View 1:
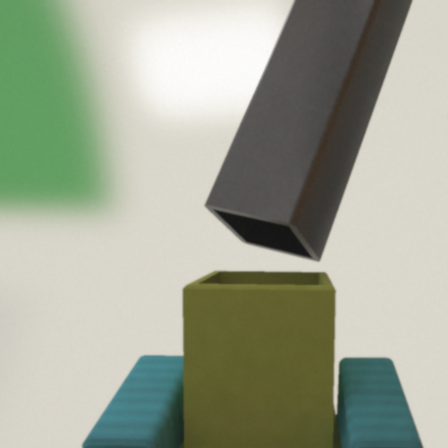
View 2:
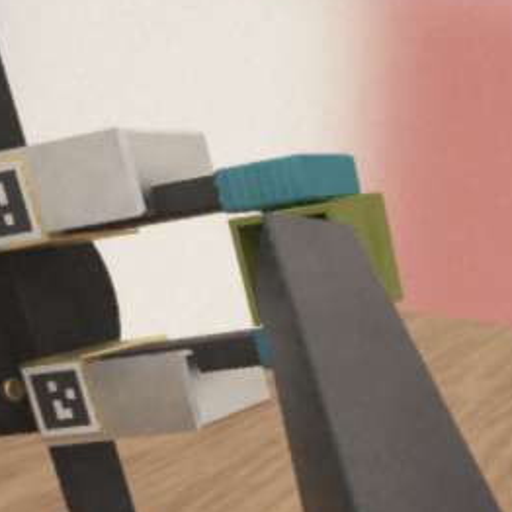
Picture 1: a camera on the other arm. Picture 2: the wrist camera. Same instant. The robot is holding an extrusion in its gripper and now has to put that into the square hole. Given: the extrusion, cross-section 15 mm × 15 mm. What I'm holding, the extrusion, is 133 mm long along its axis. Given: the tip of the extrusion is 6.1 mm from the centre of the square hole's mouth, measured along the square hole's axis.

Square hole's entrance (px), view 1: [265, 277]
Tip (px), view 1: [265, 235]
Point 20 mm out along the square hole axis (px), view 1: [266, 136]
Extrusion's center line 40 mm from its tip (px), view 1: [345, 30]
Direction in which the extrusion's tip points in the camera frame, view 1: [-0.33, 0.91, -0.24]
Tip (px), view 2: [305, 261]
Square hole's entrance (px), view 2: [292, 265]
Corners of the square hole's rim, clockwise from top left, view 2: [236, 226], [326, 212], [346, 303], [259, 317]
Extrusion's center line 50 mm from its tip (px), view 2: [350, 388]
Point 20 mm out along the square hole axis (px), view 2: [252, 273]
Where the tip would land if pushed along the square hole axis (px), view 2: [315, 259]
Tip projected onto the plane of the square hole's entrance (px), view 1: [264, 274]
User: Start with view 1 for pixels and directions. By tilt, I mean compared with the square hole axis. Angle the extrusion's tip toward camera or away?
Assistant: away
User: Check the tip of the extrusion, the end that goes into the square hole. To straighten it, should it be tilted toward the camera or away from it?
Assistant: Away from it
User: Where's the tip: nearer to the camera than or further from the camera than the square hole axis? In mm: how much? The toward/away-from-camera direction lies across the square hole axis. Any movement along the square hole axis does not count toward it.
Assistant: Further, 4.4 mm
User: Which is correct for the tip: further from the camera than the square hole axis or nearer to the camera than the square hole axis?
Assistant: Further
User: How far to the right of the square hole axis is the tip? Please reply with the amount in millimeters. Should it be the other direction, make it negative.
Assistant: -0.1
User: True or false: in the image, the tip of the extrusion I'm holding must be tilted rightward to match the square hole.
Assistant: True
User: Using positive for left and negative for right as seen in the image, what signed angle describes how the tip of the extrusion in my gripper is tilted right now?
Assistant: 20°
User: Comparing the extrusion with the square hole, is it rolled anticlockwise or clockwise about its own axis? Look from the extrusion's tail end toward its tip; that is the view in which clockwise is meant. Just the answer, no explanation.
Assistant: Clockwise
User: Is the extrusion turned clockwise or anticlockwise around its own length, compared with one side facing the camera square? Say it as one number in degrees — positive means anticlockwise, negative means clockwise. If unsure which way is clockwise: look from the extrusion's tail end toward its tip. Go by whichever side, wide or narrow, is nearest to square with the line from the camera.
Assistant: -29
